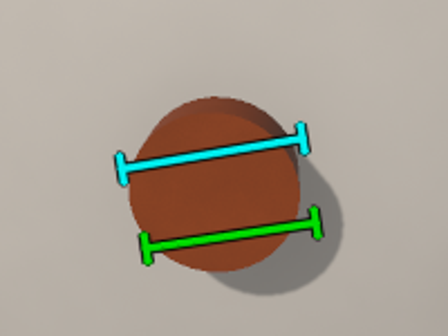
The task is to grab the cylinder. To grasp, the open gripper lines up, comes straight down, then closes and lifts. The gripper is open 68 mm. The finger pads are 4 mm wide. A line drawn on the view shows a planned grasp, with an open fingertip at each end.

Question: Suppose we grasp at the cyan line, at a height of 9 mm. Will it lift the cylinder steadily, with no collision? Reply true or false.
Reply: true
